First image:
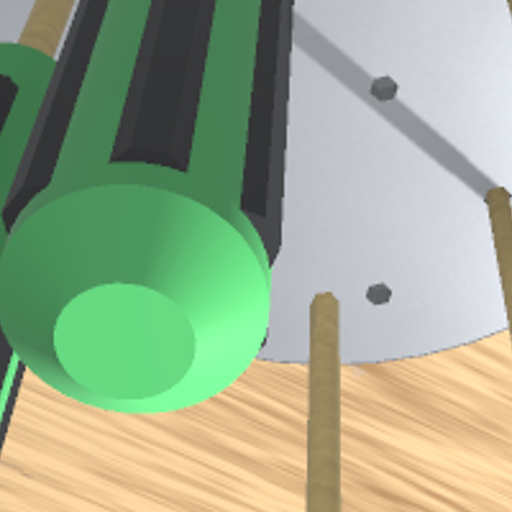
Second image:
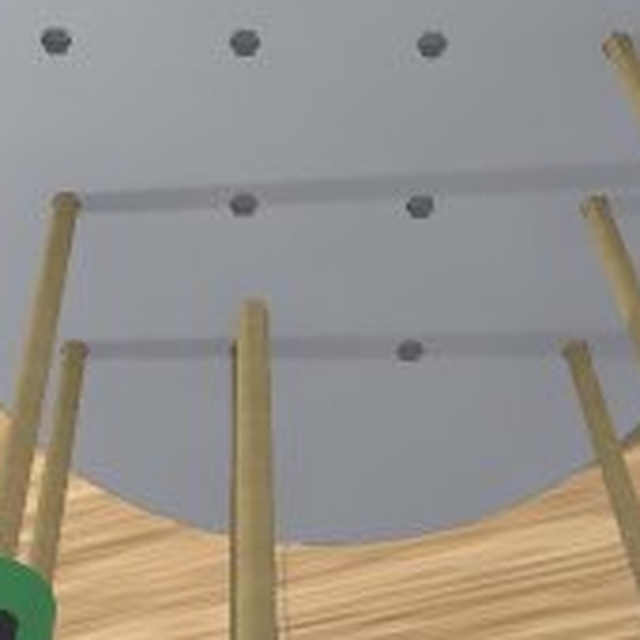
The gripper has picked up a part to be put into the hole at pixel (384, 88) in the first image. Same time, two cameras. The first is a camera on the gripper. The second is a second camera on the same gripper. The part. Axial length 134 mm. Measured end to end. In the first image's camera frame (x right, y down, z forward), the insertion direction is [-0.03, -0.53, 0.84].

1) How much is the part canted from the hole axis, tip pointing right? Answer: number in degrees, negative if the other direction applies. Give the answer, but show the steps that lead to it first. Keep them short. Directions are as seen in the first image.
Tip at (324, 302)
30 mm back along its center line: (323, 476)
If it were straight, that would be at (323, 476)
The difference has a component of 0.0 px right
At about 10.69 px/mm, that's 0.0 / 10.69 = 0.0 mm
Its tail end leans asin(0.0 / 30) = 0° that way
=> 0
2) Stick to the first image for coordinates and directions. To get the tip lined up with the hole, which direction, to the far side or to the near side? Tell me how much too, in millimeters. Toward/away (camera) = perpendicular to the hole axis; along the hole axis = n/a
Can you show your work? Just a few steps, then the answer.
The first image: tip at (324, 302), hole at (384, 88)
The second image: tip at (252, 310), hole at (244, 205)
Let g be the gap along the axis, d the offset away from the first image's camera, and s the offset to the right in the first image
s ≈ -7.9 mm
In the first image it looks 22.8 mm out along the axis: 0.42 g + 0.91 d + 0.04 s = 22.8
In the second image it looks 10.8 mm out along the axis: 0.47 g - 0.6 d + 0.65 s = 10.8
Solving: g = 41.7 mm, d = 6.1 mm
=> 6.1 mm to the near side
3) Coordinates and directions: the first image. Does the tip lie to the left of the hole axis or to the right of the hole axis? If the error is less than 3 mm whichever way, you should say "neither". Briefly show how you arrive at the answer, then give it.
Tip at (324, 302), hole at (384, 88)
Gap along the axis ≈ 41.7 mm
Pushed straight in, it lands at (325, 132)
Its miss has a component of 59.9 px left
Scale that way ≈ 7.57 px/mm
Offset = 59.9 / 7.57 = 7.9 mm
=> Left
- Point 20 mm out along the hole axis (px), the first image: (389, 159)
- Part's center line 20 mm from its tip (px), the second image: (254, 423)
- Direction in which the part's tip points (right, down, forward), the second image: [-0.03, -0.53, 0.84]
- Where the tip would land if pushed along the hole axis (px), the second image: (250, 135)
